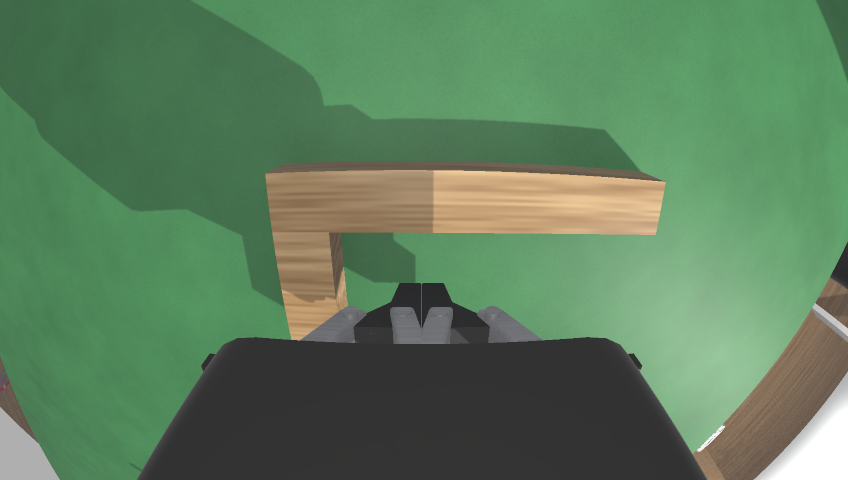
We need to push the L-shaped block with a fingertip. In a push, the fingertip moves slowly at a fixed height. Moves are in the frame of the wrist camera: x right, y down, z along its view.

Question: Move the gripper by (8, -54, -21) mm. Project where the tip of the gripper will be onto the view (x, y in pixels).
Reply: (449, 123)

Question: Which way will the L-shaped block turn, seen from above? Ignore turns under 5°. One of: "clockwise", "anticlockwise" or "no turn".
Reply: no turn
